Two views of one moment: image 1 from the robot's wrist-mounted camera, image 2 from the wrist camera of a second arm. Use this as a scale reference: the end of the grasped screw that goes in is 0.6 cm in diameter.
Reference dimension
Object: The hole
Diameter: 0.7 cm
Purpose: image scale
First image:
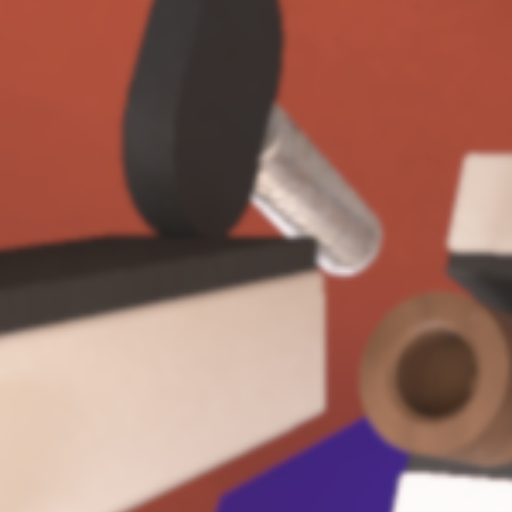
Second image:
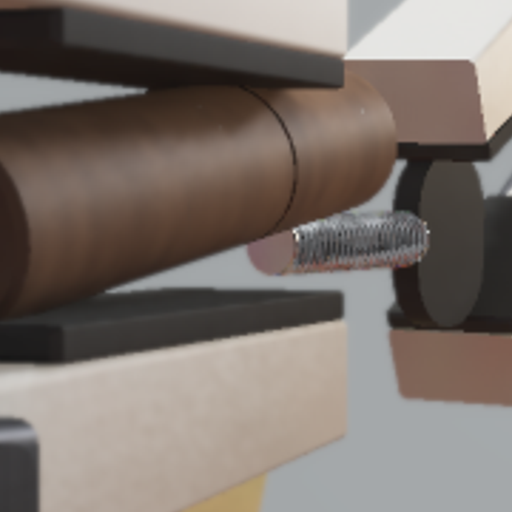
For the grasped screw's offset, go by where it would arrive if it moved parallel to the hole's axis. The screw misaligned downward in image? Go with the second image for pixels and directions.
Yes

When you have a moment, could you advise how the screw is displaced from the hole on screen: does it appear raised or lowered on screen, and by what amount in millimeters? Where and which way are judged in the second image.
Lowered, 7 mm

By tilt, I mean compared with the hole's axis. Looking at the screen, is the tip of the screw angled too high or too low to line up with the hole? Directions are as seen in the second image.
Too high

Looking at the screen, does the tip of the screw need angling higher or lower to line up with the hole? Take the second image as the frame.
Lower

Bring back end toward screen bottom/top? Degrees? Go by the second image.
Toward screen top, 10.5°

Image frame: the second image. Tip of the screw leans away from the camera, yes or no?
Yes

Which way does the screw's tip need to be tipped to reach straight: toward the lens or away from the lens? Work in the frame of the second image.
Toward the lens, by 4.4°.

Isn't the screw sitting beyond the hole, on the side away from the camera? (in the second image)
Yes

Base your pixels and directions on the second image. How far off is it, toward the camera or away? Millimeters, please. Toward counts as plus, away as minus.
-10 mm

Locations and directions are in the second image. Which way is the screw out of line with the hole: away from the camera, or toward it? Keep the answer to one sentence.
It is out of line away from the camera.
